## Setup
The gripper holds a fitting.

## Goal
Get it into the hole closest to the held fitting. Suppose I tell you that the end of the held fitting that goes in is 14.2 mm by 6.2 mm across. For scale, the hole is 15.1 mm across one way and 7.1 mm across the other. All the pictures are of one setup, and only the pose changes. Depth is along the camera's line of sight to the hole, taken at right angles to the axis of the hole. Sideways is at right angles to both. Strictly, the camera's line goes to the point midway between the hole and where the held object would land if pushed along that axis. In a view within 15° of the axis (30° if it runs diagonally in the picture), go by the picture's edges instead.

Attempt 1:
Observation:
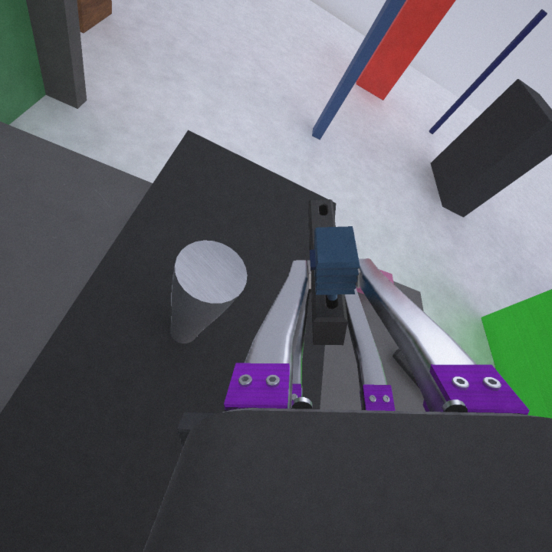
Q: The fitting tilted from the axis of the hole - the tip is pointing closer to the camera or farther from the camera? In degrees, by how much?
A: 0 deg
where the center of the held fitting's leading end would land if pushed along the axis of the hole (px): (331, 298)
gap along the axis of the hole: 7.3 mm

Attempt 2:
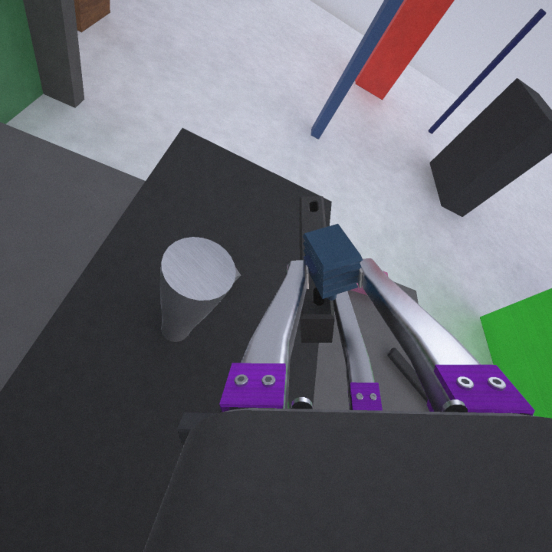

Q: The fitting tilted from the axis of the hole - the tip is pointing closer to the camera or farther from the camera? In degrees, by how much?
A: 0 deg
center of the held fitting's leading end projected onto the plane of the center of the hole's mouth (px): (328, 294)
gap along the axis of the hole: 2.9 mm

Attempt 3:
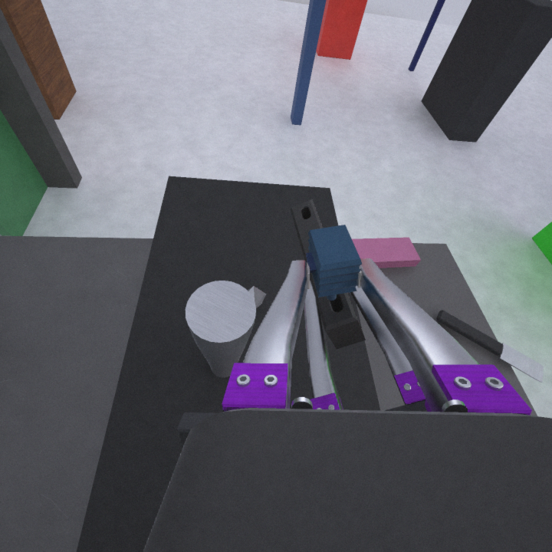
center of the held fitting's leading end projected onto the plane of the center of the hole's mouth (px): (333, 299)
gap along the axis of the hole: 9.0 mm

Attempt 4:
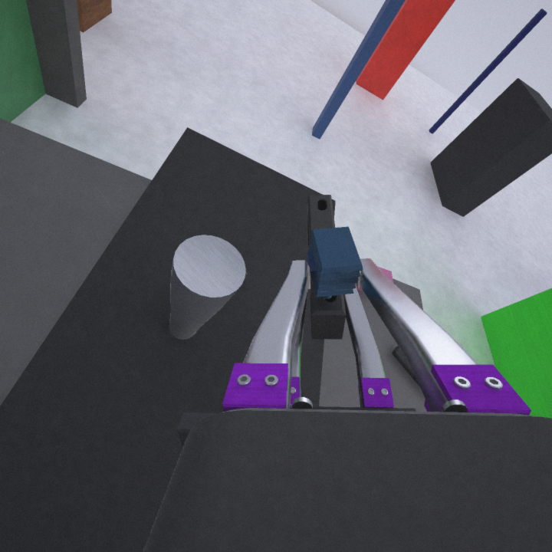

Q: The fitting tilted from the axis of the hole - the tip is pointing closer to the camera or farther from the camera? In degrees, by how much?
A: 4 deg farther
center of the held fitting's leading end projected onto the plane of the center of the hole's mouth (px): (325, 293)
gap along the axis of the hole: 4.2 mm

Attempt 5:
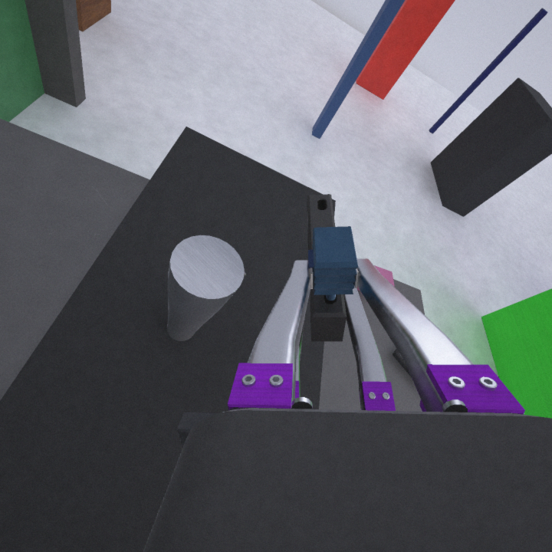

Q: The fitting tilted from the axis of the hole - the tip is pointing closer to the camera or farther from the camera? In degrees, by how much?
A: 0 deg
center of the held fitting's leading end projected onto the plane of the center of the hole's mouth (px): (330, 293)
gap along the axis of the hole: 1.4 mm

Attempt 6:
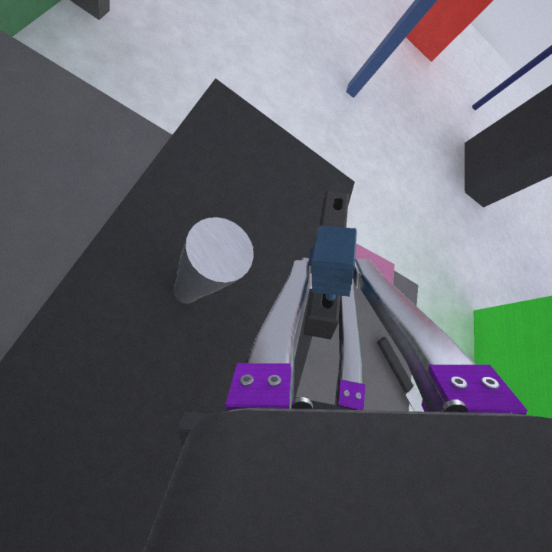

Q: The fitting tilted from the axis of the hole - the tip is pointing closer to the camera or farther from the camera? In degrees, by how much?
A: 6 deg closer
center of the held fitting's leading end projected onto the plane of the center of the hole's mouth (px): (326, 304)
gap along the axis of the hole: 18.6 mm

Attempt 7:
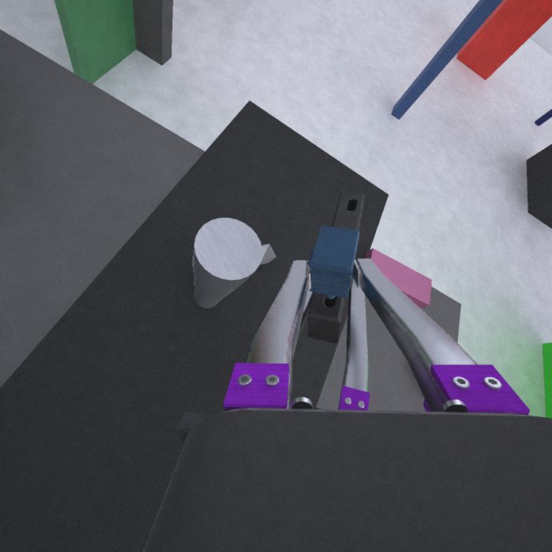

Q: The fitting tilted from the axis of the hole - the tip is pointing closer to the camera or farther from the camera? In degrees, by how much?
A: 0 deg
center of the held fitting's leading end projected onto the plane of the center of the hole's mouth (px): (331, 296)
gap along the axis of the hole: 7.7 mm

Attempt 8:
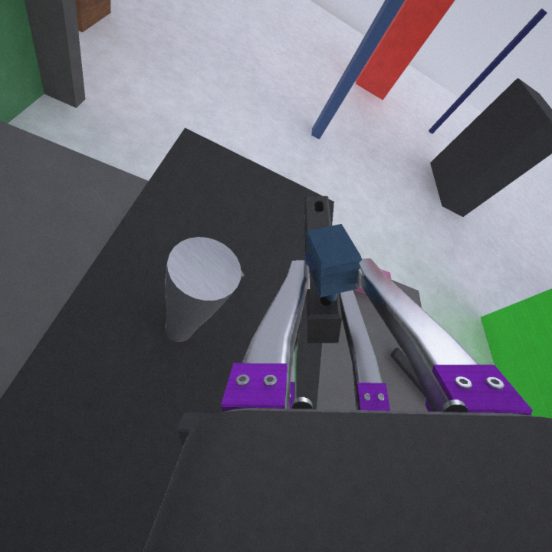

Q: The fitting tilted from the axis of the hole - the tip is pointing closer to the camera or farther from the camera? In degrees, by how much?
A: 3 deg closer
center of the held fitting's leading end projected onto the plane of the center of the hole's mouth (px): (329, 296)
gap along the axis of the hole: 3.2 mm
